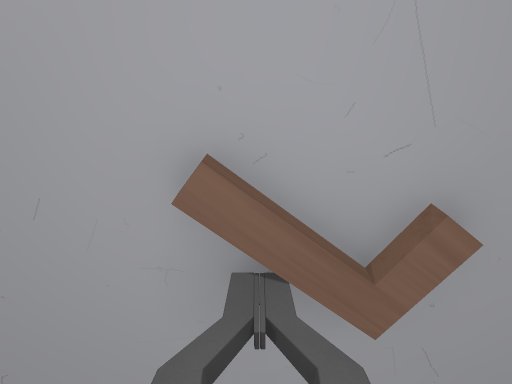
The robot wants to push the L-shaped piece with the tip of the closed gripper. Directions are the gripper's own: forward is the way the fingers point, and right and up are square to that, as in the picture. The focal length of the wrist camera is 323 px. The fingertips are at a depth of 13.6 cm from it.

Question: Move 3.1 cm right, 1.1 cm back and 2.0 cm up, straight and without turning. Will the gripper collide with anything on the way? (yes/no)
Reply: yes

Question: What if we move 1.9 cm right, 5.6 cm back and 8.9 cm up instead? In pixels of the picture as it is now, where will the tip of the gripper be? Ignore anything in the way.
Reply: (414, 154)

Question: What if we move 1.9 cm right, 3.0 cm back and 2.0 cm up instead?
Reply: (322, 314)

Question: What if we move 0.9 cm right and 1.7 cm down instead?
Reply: (278, 307)

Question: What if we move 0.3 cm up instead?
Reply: (259, 277)
